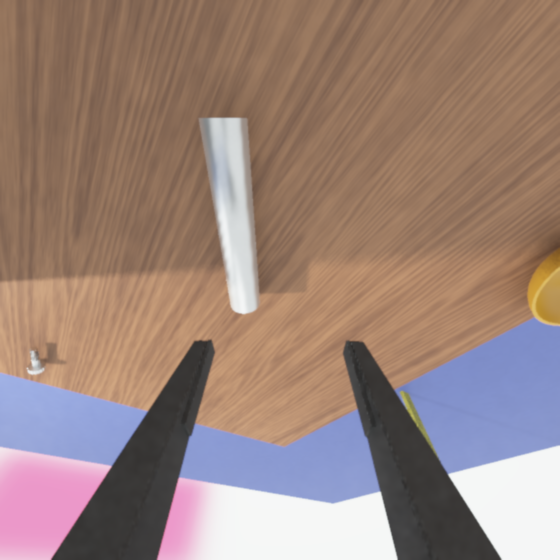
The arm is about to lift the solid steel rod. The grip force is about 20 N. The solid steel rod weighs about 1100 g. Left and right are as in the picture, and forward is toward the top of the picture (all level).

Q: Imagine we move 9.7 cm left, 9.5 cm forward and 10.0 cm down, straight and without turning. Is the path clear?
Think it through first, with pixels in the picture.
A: Path of the gripper's tip: (279, 345) to (117, 107)
Height above the table: 13.5 cm to 3.5 cm
Nothing is in the way.
Answer: Yes

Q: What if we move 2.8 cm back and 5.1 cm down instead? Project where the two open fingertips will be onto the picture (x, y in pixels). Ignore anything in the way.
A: (237, 313) and (321, 313)

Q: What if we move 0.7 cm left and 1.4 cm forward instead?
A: (192, 325) and (333, 326)

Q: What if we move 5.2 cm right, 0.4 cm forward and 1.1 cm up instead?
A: (327, 361) and (472, 361)

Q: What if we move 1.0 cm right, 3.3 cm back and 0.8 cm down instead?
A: (243, 369) and (347, 370)

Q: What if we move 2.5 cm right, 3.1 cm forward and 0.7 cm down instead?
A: (264, 285) and (411, 286)

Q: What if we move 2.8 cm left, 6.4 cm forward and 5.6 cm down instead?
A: (165, 178) and (286, 179)

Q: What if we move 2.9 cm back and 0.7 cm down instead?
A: (225, 367) and (333, 368)

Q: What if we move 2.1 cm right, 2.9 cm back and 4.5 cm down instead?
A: (265, 320) and (352, 320)
